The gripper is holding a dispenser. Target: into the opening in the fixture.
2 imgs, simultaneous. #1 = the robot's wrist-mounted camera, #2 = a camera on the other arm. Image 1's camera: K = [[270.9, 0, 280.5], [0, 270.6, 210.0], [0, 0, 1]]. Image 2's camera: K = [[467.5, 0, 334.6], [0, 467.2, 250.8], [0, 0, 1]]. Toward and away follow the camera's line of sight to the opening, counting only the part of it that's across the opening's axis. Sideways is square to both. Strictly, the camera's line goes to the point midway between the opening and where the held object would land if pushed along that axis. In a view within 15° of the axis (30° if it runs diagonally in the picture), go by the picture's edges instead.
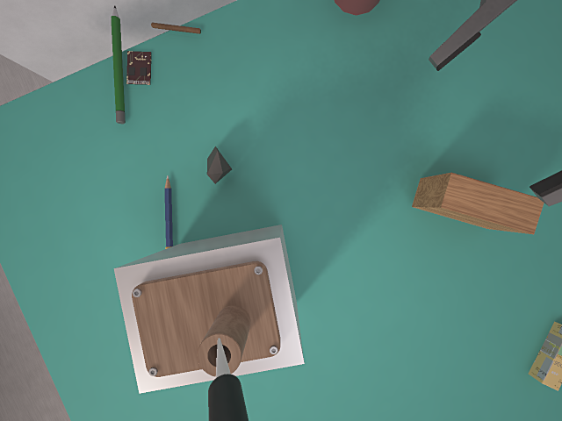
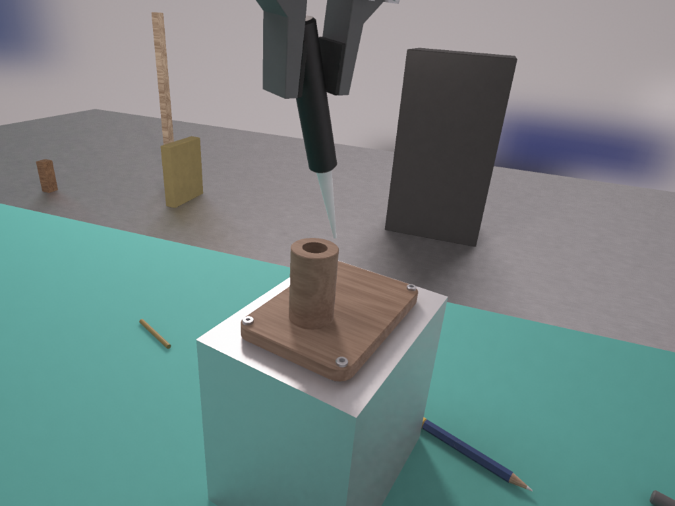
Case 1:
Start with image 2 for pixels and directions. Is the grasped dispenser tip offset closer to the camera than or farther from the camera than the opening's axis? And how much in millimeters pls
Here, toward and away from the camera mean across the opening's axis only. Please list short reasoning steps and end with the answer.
Image 2: tip at (335, 237), opening at (314, 247)
Image 1: tip at (219, 339), opening at (219, 355)
Let g be the gap along the axis, d the offset away from image 2's camera, and s the offset to the right in image 2
s ≈ 9.7 mm
In image 2 it looks 5.3 mm out along the axis: 0.9 g + 0.43 d - 0.01 s = 5.3
In image 1 it looks -6.7 mm out along the axis: 0.53 g + 0.77 d - 0.37 s = -6.7
Solving: g = 11.8 mm, d = -12.2 mm
Answer: 12.2 mm closer

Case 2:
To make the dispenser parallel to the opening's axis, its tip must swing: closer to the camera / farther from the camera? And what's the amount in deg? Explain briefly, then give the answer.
If it were straight, the dispenser would be seen about 66° from end-on
It's seen about 54° from end-on
Its tail end leans 66 - 54 = 12° closer to the camera, so its tip points farther from the camera
Answer: 12 degrees closer

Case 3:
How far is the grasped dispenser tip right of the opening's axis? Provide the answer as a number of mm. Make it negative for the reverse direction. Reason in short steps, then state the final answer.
Tip at (335, 237), opening at (314, 247)
Gap along the axis ≈ 11.9 mm
Pushed straight in, it lands at (333, 259)
Its miss has a component of 19.3 px right
Scale that way ≈ 1.98 px/mm
Offset = 19.3 / 1.98 = 9.7 mm
Answer: +9.7

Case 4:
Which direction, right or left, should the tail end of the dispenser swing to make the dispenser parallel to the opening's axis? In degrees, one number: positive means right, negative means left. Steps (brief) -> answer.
Tip at (335, 237)
50 mm back along its center line: (319, 141)
If it were straight, that would be at (342, 133)
The difference has a component of 23.2 px left
At about 2.35 px/mm, that's 23.2 / 2.35 = 9.9 mm
Its tail end leans asin(9.9 / 50) = 11° that way, so its tip points right
Answer: +11
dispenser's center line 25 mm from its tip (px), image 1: (222, 367)
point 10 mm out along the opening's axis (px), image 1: (214, 366)
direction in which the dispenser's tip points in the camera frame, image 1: [-0.28, -0.03, 0.96]
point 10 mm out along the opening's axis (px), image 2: (315, 229)
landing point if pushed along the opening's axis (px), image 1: (224, 328)
